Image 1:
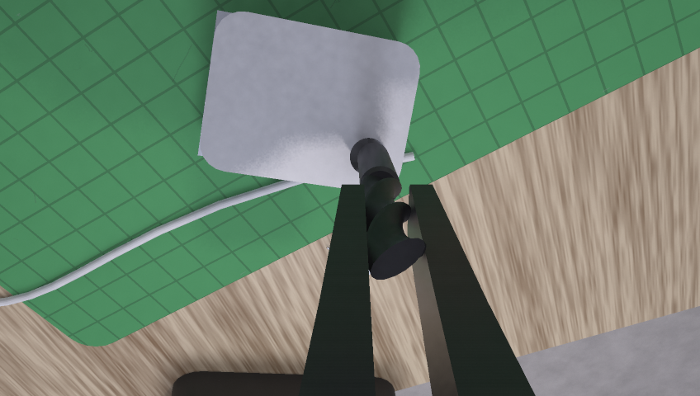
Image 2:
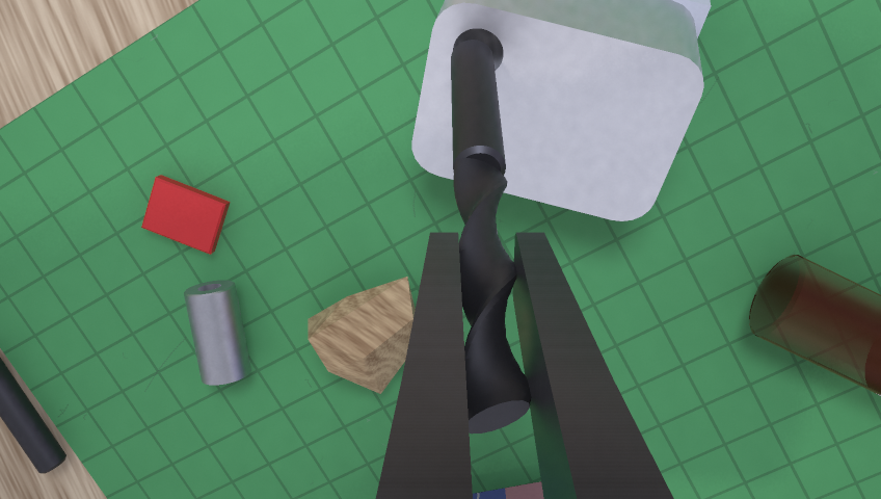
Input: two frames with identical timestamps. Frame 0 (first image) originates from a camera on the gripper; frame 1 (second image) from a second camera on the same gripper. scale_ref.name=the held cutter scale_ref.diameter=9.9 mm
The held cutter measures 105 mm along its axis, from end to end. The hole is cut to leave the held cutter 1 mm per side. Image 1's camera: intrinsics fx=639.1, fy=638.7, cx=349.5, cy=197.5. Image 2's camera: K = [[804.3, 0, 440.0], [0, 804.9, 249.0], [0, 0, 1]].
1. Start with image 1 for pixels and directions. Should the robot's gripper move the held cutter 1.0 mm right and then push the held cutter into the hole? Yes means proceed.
No. That move goes the wrong way. Tilt the held cutter's back end 10.4 degrees right, pivoting on its leading end. Move the held cutter 1.0 mm left. Then push it straight in.
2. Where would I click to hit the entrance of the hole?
(368, 156)
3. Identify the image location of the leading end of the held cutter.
(373, 157)
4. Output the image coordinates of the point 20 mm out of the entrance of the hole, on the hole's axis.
(382, 166)
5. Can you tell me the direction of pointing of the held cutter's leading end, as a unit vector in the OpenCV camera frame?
[0.00, -0.21, 0.98]
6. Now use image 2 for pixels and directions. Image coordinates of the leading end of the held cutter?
(471, 57)
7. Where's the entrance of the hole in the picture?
(478, 52)
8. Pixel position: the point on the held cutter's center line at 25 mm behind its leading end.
(475, 111)
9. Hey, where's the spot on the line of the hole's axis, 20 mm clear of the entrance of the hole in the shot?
(464, 92)
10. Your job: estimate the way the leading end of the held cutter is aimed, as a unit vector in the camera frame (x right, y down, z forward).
[0.00, -0.63, 0.78]
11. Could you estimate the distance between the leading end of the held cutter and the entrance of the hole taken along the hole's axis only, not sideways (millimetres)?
2.9
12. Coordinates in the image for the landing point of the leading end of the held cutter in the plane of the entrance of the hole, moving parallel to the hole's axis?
(473, 52)
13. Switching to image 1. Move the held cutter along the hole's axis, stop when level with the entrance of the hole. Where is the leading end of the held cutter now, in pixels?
(371, 156)
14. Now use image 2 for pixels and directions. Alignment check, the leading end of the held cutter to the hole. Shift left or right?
Right
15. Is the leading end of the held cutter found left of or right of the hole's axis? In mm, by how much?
1.0 mm left
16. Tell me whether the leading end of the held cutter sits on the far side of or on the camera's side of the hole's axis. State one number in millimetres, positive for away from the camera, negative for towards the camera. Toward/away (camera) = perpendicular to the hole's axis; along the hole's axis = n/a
0.3
